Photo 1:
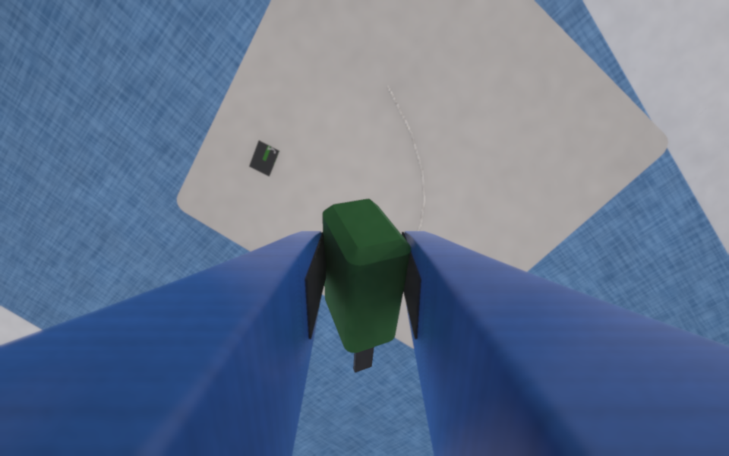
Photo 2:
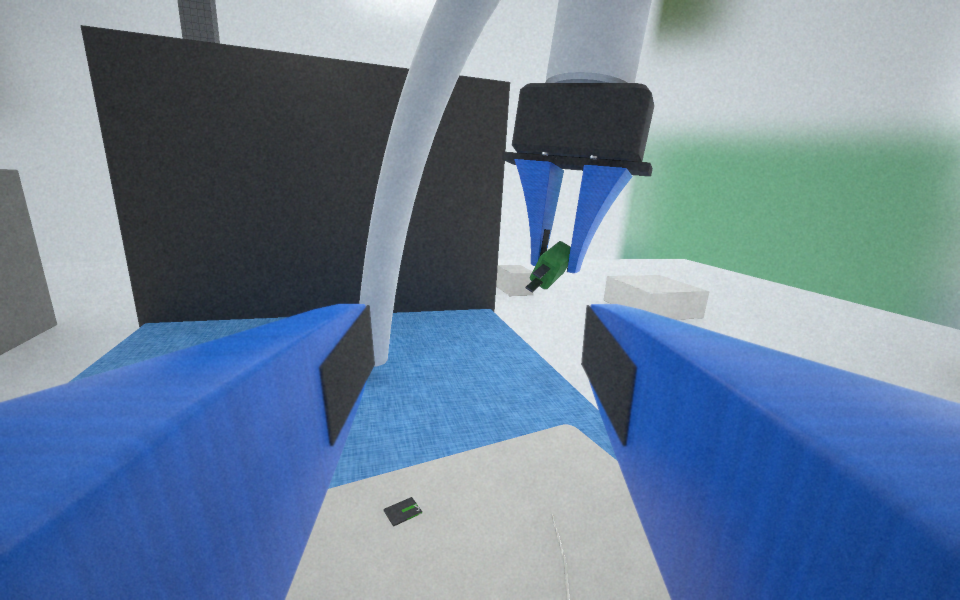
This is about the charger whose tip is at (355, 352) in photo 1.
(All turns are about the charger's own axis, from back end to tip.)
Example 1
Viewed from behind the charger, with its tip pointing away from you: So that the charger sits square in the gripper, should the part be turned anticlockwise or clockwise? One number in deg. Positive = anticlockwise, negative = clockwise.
-22
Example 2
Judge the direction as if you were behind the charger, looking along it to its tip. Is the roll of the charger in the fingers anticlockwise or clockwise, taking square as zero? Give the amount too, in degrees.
anticlockwise, 22°
